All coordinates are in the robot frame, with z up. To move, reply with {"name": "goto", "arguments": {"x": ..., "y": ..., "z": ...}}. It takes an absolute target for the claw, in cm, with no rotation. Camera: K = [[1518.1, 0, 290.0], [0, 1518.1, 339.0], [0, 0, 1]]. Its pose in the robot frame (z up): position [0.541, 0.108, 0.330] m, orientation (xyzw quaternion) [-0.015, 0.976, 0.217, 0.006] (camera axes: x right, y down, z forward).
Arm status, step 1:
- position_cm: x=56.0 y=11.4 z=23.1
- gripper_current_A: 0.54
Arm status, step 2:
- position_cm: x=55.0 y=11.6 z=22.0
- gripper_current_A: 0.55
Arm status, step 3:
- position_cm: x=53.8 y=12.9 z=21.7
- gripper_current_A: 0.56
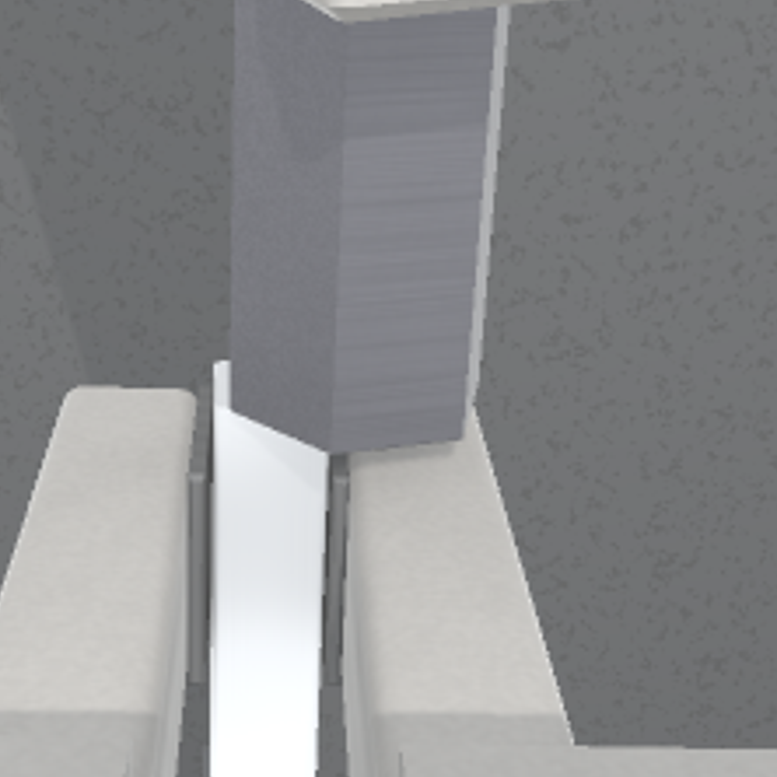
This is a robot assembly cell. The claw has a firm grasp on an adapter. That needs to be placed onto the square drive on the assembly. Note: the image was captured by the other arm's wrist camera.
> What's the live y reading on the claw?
12.9 cm

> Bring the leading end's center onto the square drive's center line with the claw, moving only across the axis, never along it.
{"name": "goto", "arguments": {"x": 54.5, "y": 12.9, "z": 21.4}}
